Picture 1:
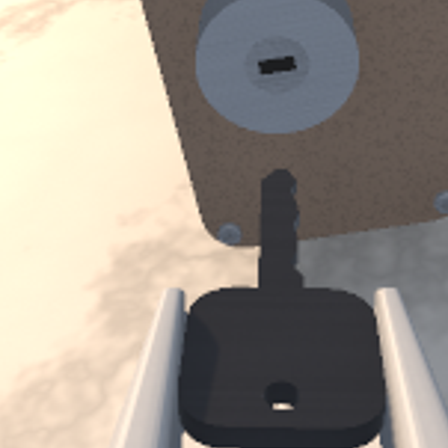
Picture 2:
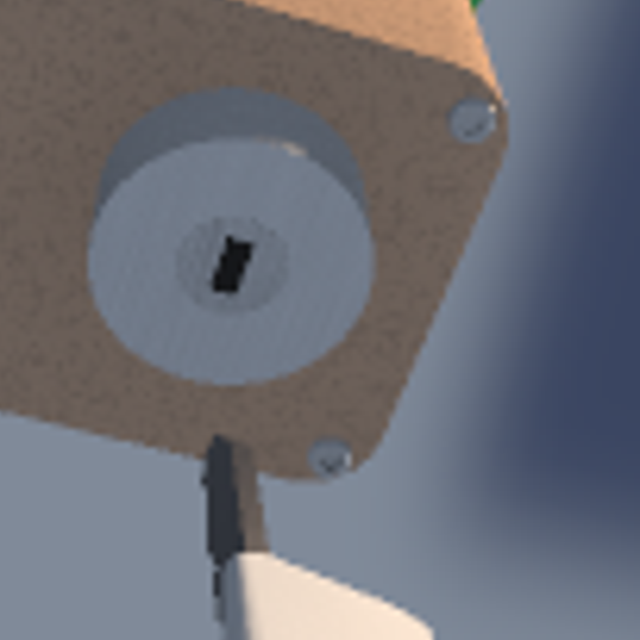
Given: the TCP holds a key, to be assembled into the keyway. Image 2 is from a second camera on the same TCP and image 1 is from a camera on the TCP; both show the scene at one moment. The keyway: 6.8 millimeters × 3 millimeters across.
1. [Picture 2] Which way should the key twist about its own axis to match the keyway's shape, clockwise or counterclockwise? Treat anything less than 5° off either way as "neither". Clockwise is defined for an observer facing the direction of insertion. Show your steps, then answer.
Across its tip, its midline runs from (210, 442) to (233, 450)
Matched to the keyway, that would run from (210, 444) to (234, 448)
So it's rolled about 11° clockwise
=> Counterclockwise
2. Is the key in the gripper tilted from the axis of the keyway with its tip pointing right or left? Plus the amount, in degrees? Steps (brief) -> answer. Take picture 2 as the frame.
Tip at (222, 446)
10 mm back along its center line: (231, 519)
If it were straight, that would be at (221, 517)
The difference has a component of 10.1 px right
At about 11.97 px/mm, that's 10.1 / 11.97 = 0.8 mm
Its tail end leans asin(0.8 / 10) = 5° that way, so its tip points left
=> Left, 5°
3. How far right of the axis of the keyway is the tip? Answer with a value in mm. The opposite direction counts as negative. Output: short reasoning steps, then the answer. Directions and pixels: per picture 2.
Tip at (222, 446), keyway at (231, 266)
Gap along the axis ≈ 32.6 mm
Pushed straight in, it lands at (223, 263)
Its miss has a component of 8.5 px left
Scale that way ≈ 9.48 px/mm
Offset = 8.5 / 9.48 = 0.9 mm
=> -0.9
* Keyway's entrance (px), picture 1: (277, 65)
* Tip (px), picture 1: (281, 175)
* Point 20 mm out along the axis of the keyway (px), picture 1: (279, 125)
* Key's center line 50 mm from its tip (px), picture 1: (281, 425)
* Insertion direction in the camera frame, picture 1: [0.00, -0.49, 0.87]
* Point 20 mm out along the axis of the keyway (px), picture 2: (231, 371)
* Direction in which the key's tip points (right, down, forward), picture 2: [-0.14, -0.47, 0.87]
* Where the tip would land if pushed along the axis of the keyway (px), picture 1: (277, 69)
